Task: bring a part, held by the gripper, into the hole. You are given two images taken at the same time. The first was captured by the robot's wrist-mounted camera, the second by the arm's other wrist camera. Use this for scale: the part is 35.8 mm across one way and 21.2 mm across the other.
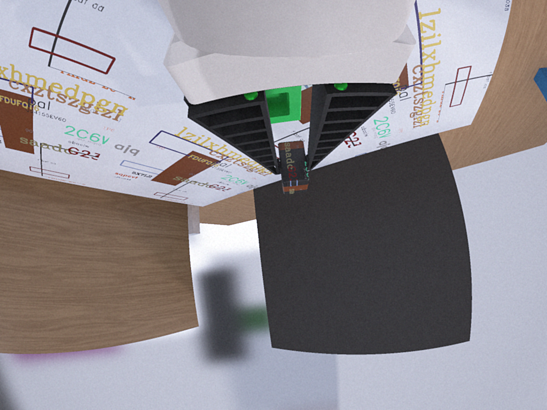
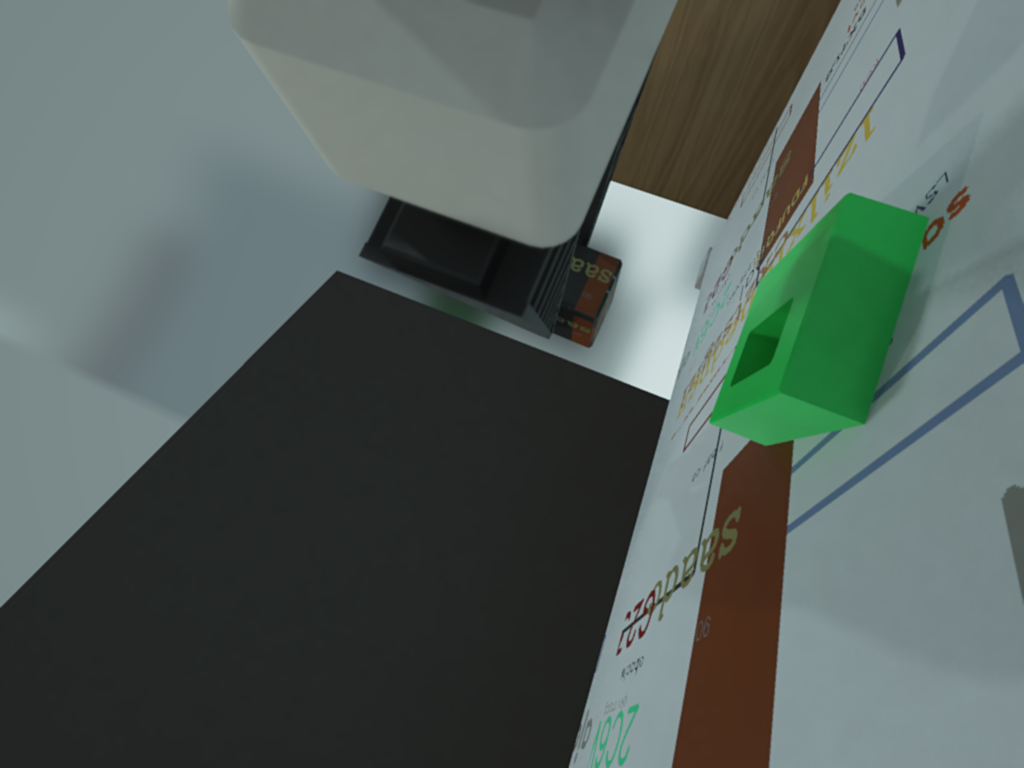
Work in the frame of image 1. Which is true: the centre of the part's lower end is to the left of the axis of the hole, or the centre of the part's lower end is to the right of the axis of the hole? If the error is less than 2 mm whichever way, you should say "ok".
right
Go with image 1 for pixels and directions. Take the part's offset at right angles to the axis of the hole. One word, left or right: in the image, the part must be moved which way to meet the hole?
left
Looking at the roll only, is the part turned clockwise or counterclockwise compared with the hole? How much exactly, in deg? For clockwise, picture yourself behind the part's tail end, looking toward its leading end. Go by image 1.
0°
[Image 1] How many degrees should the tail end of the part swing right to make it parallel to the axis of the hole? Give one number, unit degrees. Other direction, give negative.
2
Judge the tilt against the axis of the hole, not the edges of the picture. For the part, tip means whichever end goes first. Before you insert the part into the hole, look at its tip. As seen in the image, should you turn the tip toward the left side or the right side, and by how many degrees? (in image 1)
The left side, 2 degrees
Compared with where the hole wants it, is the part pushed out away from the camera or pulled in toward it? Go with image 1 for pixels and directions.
Pushed out
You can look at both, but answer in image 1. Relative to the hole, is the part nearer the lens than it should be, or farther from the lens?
Farther
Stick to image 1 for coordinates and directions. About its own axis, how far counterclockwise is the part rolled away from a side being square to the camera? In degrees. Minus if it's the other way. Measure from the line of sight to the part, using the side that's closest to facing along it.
-3
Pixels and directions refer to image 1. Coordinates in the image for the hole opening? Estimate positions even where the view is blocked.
(278, 105)
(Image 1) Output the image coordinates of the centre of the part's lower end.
(290, 150)
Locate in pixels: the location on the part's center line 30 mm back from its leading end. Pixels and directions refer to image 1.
(294, 182)
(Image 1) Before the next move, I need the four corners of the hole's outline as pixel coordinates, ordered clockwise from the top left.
(264, 95), (288, 92), (289, 115), (269, 117)
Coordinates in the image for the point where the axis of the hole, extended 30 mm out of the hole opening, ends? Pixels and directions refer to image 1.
(282, 130)
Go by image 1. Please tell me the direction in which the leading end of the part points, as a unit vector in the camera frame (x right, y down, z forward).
[-0.09, -0.97, 0.21]
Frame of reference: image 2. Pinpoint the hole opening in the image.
(759, 346)
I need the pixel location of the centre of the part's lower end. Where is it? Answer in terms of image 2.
(606, 308)
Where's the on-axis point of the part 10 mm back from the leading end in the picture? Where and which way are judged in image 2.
(578, 297)
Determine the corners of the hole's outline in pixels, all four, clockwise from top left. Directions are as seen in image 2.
(749, 332), (795, 295), (771, 363), (729, 388)
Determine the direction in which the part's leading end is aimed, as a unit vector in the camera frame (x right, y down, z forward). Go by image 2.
[0.90, 0.40, -0.16]
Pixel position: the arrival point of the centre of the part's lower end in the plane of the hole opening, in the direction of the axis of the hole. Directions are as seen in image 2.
(749, 361)
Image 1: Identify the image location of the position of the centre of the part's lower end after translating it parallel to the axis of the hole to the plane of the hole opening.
(283, 107)
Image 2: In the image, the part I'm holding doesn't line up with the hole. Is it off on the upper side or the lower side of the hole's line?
lower
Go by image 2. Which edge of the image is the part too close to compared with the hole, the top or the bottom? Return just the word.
bottom
